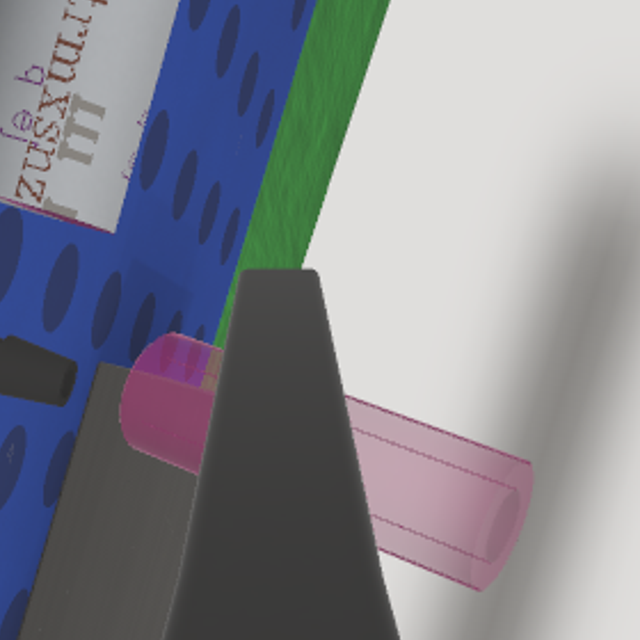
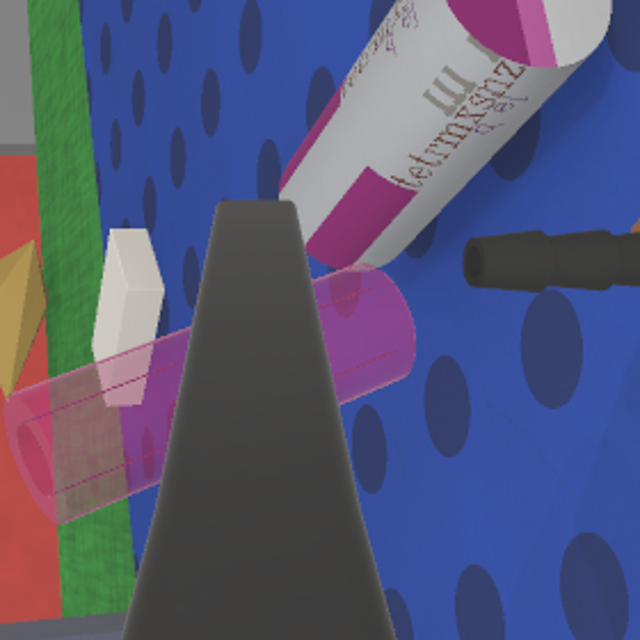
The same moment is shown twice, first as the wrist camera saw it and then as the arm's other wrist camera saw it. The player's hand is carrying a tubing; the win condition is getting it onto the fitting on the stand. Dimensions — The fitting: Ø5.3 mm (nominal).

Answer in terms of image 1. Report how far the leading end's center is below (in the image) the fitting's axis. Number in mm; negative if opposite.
-1.6

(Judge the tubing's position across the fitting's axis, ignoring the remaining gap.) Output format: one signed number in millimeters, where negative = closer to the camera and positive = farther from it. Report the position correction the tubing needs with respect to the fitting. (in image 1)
4.3

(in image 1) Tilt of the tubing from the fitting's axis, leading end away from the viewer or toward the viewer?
Away

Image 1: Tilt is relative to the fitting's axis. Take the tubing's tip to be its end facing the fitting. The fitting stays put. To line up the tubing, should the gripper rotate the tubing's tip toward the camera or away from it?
Rotate the tip 19° toward the camera.

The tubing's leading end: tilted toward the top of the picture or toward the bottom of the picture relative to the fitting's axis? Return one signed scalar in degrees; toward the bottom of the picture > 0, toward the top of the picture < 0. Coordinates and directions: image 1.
-4

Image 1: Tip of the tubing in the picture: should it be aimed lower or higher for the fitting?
lower

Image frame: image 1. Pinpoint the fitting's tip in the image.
x=68, y=383

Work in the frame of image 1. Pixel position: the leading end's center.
x=156, y=390

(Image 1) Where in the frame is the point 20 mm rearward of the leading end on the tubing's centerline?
x=369, y=474

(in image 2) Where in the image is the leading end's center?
x=380, y=321

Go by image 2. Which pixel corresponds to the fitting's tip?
x=473, y=262

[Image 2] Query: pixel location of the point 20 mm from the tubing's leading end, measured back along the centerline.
x=167, y=406

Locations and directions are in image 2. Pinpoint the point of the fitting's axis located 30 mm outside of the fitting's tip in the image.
x=118, y=268

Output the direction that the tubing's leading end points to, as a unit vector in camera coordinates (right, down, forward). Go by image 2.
[0.84, -0.34, 0.43]

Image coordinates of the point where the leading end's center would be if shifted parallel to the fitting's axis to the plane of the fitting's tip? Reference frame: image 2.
x=472, y=317

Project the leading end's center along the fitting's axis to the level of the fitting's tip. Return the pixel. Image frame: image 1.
x=59, y=361

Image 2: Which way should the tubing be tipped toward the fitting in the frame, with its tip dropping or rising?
dropping

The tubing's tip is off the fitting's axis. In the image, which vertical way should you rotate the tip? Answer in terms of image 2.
Down
